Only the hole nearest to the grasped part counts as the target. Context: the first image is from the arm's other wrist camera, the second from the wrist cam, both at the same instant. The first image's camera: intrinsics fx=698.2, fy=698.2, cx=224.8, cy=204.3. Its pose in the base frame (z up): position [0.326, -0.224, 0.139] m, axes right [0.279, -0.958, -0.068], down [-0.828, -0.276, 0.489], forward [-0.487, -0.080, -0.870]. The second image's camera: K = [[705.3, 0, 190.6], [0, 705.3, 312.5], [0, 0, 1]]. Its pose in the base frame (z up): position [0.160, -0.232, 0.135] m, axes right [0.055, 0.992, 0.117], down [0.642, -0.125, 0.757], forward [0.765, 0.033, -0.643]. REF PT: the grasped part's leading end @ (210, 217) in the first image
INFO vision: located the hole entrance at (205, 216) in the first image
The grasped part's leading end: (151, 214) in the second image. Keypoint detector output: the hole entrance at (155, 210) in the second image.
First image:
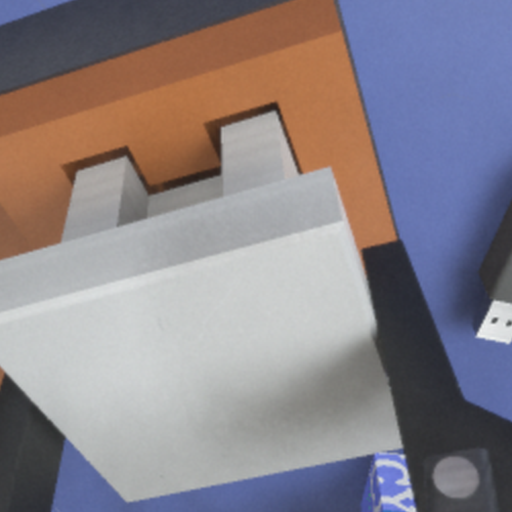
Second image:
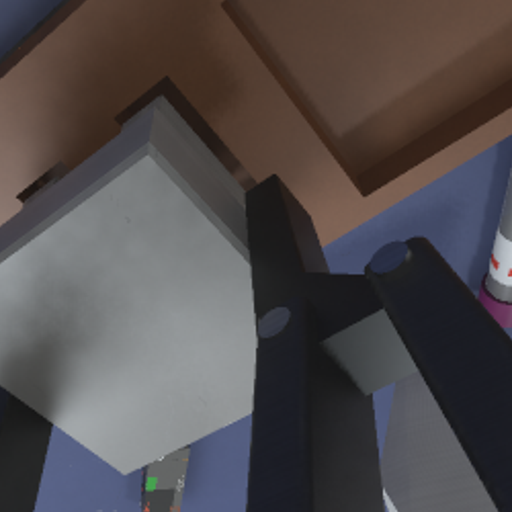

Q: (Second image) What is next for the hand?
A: It's lined up and straight, so push it straight in.
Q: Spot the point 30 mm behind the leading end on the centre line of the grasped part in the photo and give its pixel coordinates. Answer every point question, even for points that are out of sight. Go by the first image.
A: (211, 342)
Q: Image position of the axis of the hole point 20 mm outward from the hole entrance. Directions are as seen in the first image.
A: (203, 295)
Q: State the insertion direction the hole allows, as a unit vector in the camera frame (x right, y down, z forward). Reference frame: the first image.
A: [0.00, -0.65, 0.76]
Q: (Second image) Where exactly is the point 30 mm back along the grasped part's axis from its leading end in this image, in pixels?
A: (139, 308)
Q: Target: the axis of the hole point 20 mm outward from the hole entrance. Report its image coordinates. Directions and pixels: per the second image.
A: (149, 267)
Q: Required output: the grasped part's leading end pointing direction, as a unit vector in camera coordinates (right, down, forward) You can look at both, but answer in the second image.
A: [0.03, -0.65, 0.76]
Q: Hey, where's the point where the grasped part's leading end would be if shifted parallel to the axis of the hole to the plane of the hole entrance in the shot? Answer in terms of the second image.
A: (151, 213)
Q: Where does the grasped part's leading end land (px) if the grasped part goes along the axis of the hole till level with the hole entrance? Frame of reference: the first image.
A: (210, 215)
